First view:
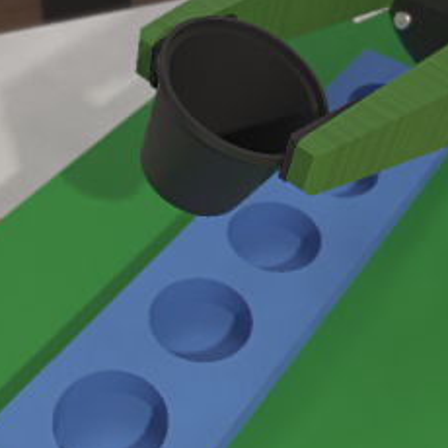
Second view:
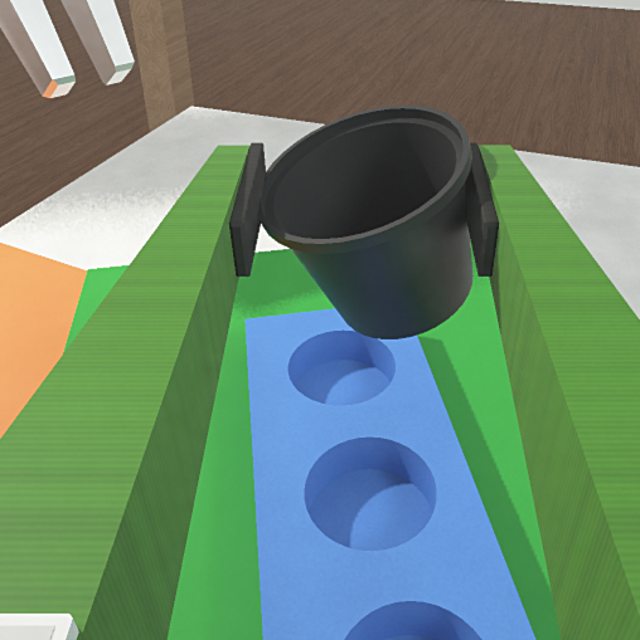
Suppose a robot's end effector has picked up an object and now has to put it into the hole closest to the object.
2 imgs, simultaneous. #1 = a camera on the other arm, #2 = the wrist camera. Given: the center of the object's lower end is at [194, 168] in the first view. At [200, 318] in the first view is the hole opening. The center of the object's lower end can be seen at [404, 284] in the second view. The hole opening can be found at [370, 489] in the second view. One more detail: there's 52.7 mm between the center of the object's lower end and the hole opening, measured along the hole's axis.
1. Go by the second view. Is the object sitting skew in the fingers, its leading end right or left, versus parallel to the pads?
Right
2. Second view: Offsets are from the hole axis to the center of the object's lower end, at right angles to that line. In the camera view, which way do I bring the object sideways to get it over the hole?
To the left
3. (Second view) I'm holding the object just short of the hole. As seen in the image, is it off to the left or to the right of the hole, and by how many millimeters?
To the right, 6 mm
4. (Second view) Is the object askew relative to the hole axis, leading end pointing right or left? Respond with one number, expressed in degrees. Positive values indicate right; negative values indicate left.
17
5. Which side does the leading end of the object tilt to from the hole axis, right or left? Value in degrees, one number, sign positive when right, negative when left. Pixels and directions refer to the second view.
17
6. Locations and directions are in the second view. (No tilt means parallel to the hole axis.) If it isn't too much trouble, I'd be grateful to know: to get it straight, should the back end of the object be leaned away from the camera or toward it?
Away
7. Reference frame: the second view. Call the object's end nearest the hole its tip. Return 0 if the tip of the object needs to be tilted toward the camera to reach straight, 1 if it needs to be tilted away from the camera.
0
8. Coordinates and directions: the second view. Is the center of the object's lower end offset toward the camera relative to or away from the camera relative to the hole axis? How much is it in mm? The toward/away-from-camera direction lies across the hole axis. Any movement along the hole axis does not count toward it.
3 mm away
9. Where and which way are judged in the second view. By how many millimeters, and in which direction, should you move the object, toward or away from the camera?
3 mm toward the camera
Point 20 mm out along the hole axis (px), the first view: [207, 272]
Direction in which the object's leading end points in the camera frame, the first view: [-0.36, 0.48, 0.80]
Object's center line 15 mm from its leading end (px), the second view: [381, 224]
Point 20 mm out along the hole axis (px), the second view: [370, 422]
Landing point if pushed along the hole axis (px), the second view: [397, 479]
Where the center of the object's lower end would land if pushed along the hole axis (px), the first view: [179, 309]
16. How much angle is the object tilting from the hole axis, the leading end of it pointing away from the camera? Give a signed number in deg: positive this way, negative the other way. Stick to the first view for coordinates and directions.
6
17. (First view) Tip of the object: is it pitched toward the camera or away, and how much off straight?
Away, 6°
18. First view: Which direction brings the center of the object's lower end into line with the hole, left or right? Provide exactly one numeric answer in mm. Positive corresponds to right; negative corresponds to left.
6
